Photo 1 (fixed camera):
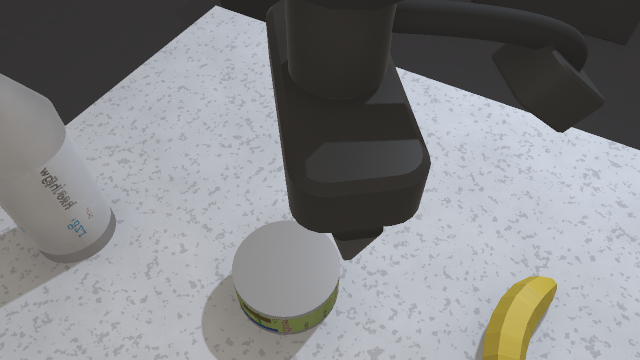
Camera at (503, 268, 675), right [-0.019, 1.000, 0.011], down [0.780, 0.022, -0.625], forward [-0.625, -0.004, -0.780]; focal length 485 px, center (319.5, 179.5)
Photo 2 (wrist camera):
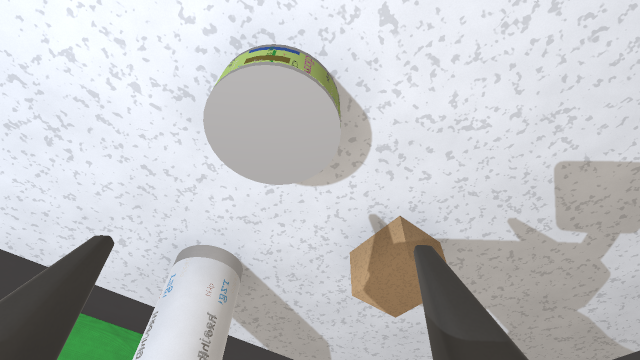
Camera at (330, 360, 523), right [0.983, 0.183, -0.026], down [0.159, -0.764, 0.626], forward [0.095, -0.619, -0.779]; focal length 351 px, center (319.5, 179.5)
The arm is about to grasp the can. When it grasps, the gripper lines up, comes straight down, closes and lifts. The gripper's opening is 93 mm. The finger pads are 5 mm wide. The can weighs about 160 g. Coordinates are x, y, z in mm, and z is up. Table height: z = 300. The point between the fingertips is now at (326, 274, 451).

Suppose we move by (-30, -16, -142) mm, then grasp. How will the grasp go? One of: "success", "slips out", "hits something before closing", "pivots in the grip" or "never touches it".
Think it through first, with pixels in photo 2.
Open fingertips: (175, 83) and (320, 86)
Their height above the table: 10 mm
Way in: a finger hits the can at (319, 101).
Answer: hits something before closing

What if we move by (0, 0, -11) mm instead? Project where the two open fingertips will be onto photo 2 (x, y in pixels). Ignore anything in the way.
(128, 216) and (408, 224)
